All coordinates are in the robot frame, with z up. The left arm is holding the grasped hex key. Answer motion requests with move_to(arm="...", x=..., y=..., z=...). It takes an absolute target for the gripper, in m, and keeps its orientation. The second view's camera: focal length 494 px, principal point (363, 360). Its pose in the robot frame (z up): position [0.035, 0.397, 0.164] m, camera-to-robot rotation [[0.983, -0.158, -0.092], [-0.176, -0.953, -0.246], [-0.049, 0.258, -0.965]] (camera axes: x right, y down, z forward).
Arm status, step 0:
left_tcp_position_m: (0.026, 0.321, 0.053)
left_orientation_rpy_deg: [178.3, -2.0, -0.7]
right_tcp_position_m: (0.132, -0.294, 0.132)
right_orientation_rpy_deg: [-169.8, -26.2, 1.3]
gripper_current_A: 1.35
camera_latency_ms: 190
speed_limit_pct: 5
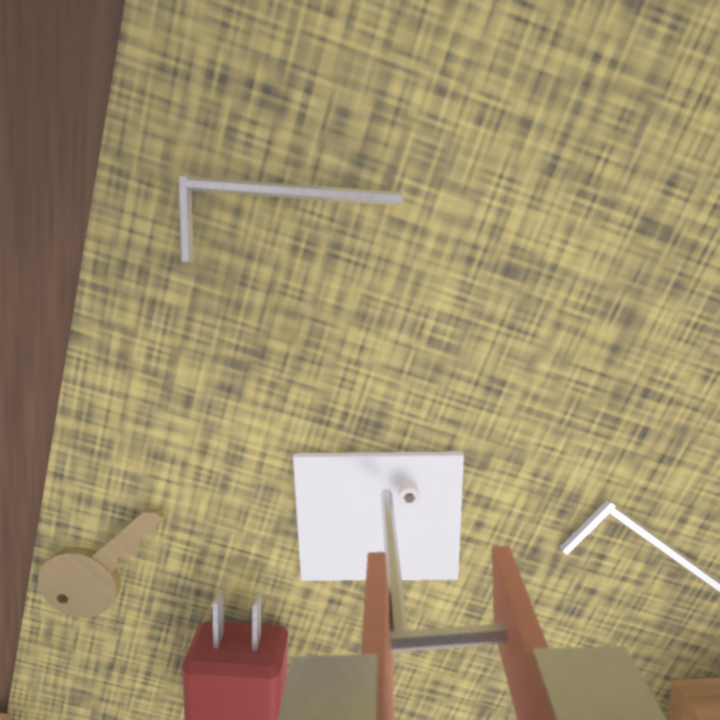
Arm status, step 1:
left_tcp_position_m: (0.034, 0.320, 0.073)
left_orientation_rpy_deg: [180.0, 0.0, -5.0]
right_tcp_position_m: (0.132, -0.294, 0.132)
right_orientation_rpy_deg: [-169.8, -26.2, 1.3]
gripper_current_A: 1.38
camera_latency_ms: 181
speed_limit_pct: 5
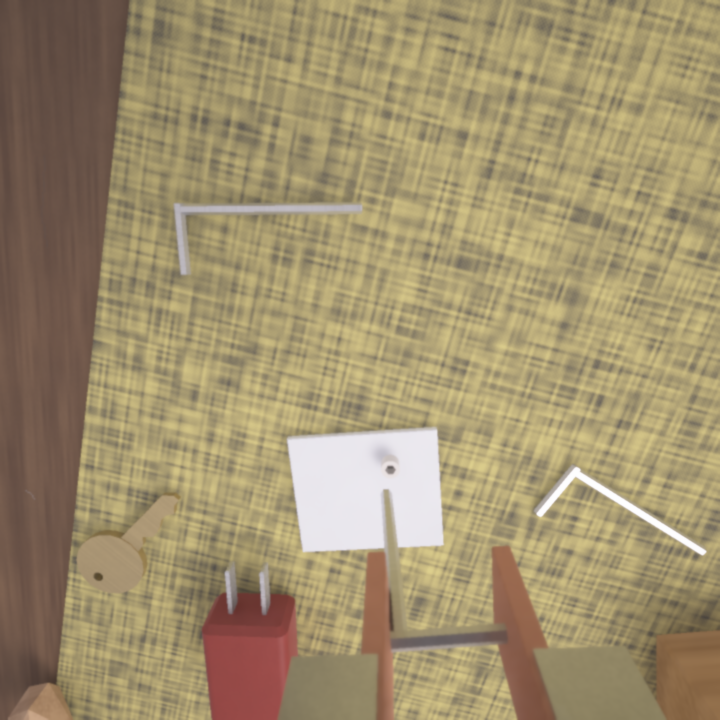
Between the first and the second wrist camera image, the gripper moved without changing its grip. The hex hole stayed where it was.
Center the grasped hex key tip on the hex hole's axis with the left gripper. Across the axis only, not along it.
move_to(arm="left", x=0.035, y=0.317, z=0.073)
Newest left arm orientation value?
[180.0, 0.0, -5.0]
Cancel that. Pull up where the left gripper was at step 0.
(0.026, 0.321, 0.053)
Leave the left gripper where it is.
move_to(arm="left", x=0.034, y=0.320, z=0.073)
